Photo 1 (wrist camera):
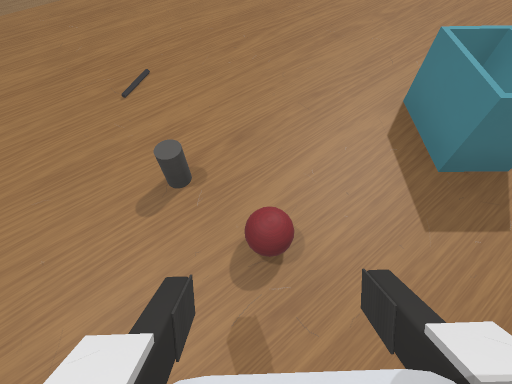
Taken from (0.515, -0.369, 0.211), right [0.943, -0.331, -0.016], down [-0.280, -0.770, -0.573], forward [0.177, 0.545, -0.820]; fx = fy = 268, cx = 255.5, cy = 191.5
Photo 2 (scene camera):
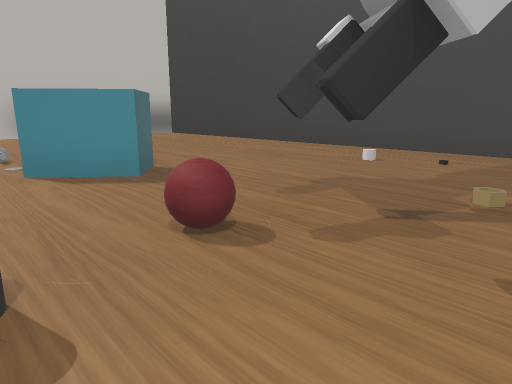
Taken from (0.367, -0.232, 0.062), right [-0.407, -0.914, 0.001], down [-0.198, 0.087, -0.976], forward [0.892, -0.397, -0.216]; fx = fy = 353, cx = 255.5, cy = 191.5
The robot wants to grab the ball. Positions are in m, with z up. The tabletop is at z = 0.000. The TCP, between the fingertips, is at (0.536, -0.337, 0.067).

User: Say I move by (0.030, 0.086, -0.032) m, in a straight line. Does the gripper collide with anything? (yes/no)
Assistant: no
